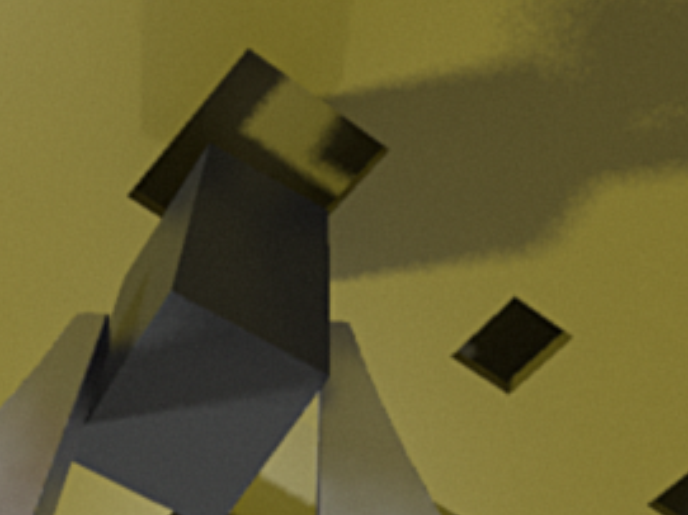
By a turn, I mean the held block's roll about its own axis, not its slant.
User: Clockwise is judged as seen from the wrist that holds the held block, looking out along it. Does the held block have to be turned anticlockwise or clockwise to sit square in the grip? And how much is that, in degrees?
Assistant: 30 deg anticlockwise
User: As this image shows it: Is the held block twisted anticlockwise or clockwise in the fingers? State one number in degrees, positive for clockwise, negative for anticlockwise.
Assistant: 30
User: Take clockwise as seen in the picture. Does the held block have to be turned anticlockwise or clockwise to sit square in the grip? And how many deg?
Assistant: 30 deg anticlockwise
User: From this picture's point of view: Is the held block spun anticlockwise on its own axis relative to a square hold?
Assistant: No
